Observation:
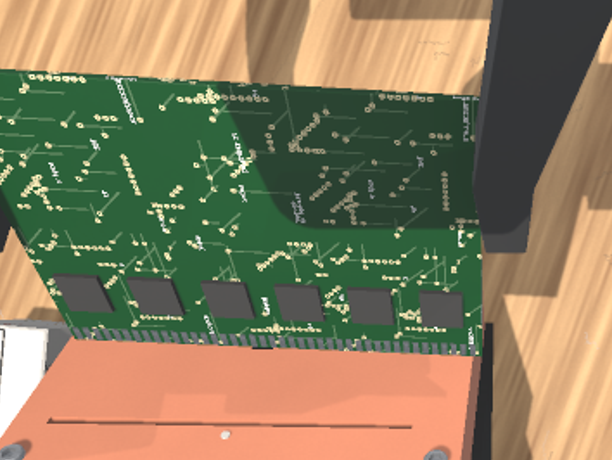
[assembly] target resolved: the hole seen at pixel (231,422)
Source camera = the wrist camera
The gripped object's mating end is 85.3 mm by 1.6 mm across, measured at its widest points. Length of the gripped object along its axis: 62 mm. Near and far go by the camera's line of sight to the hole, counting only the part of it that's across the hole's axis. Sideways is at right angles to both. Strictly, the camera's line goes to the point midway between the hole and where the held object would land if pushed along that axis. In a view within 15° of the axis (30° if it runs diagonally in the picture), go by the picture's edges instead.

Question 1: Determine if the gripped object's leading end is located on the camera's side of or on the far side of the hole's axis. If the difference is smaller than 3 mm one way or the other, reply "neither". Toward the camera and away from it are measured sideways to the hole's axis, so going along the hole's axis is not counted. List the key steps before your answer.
Leading end at (282, 345), hole at (231, 422)
Gap along the axis ≈ 27.0 mm
Pushed straight in, it lands at (306, 427)
Its miss has a component of 30.0 px towards the camera
Scale that way ≈ 3.1 px/mm
Offset = 30.0 / 3.1 = 9.7 mm
Answer: camera's side

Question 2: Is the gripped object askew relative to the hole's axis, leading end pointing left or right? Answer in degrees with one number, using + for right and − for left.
0

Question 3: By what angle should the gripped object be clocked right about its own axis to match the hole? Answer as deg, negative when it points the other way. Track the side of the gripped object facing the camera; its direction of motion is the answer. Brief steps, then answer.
Across its leading end, its midline runs from (87, 337) to (473, 354)
Matched to the hole, that would run from (87, 337) to (473, 354)
So it's rolled about 0°
Answer: 0
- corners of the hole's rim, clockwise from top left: (57, 416), (406, 422), (404, 428), (53, 423)
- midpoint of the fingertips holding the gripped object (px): (249, 222)
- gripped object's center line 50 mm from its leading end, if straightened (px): (220, 137)
